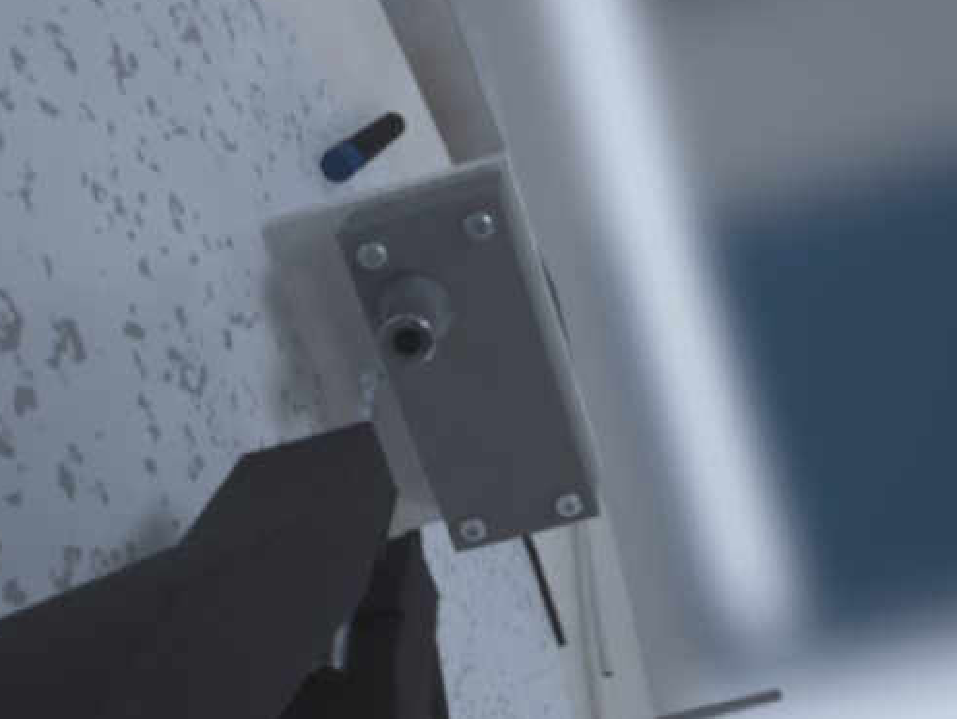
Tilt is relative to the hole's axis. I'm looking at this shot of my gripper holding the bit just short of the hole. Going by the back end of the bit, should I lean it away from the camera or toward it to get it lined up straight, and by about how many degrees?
Toward the camera, 10°
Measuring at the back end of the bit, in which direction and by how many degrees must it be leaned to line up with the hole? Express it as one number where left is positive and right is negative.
+6°
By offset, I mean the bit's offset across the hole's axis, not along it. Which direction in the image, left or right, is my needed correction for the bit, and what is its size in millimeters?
Right, 3.5 mm
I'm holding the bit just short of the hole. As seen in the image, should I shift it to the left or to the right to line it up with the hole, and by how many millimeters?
To the right, 3.5 mm
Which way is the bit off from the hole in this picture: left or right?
left
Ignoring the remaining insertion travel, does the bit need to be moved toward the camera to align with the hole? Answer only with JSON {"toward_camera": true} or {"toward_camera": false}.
{"toward_camera": true}
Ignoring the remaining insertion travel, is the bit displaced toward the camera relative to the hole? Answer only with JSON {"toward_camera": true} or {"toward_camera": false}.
{"toward_camera": false}
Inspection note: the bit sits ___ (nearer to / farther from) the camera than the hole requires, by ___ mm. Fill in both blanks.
Farther from, 2.1 mm
